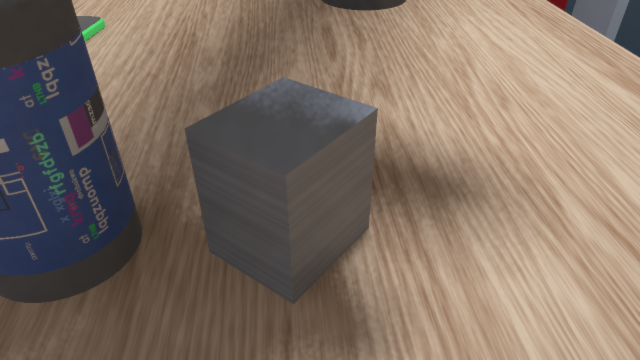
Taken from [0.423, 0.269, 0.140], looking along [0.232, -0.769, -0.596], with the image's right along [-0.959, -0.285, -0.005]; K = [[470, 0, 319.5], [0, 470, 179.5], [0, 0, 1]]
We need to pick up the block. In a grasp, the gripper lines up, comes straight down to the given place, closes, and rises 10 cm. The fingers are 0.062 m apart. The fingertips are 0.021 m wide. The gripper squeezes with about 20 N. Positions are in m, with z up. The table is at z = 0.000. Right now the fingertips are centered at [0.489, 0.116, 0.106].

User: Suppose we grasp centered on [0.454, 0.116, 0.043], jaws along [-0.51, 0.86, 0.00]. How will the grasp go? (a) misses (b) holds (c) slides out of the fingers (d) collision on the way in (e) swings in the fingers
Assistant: c
